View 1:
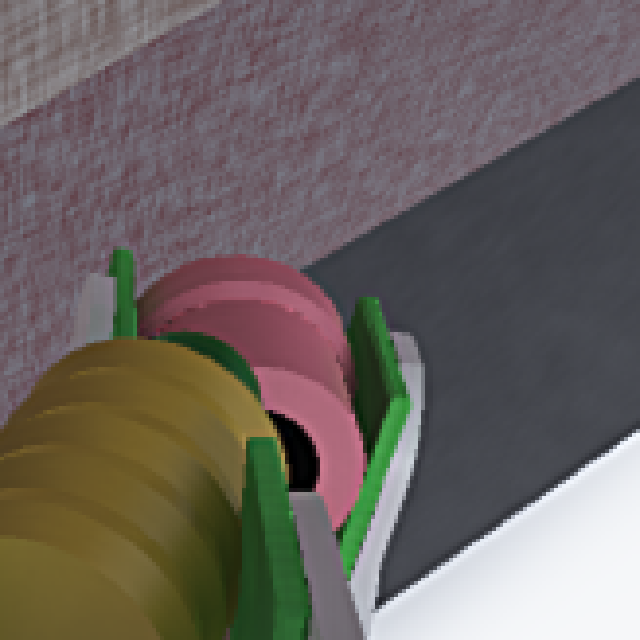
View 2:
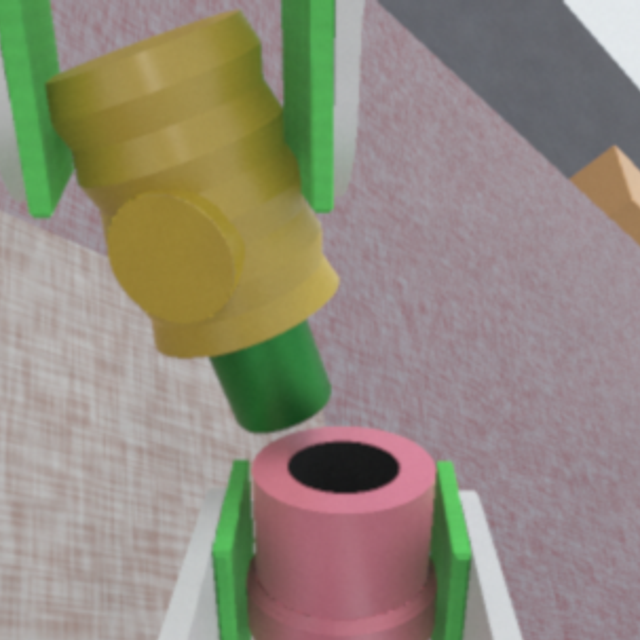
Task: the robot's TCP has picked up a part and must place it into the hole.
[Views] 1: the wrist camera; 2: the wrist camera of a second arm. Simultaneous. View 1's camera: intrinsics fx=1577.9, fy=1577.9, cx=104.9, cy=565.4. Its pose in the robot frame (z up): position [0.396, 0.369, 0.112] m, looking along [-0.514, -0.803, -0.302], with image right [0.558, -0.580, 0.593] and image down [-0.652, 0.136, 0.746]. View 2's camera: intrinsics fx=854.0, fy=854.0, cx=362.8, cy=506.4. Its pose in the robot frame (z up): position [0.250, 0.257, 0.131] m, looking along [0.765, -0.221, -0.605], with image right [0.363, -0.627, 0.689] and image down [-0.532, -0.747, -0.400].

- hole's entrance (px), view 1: [247, 472]
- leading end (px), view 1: [193, 394]
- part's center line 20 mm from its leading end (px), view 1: [126, 504]
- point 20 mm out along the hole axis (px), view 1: [267, 590]
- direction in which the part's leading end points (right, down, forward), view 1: [0.31, -0.52, 0.79]
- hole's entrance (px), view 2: [343, 465]
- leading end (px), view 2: [285, 407]
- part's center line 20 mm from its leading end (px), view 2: [226, 260]
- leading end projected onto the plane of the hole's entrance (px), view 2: [285, 432]
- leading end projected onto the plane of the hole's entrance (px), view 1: [191, 375]
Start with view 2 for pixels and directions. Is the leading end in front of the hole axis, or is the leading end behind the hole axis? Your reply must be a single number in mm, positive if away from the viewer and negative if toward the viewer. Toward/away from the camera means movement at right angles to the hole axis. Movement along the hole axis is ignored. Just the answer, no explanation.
9.2
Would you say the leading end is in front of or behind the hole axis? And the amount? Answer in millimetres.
9.2 mm behind
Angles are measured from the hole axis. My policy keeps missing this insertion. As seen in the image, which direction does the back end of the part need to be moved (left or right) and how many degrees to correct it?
Right, 18.5 degrees
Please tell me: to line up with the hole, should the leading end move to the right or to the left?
right
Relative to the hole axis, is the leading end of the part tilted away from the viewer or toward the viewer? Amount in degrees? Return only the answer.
3.2° away
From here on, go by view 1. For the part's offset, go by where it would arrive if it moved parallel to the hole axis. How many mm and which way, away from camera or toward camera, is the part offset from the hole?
11.1 mm toward the camera.
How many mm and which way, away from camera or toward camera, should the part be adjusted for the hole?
11.1 mm away from the camera.
